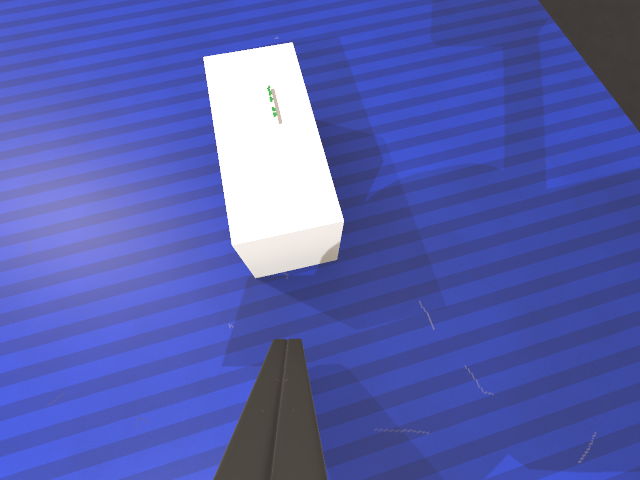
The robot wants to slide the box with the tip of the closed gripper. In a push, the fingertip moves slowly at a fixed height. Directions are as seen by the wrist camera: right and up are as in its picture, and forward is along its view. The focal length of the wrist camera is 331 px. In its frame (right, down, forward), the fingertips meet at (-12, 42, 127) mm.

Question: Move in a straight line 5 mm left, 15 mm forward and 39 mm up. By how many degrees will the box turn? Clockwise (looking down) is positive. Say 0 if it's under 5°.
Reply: 0

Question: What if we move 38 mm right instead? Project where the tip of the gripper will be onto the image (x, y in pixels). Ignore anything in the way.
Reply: (387, 350)
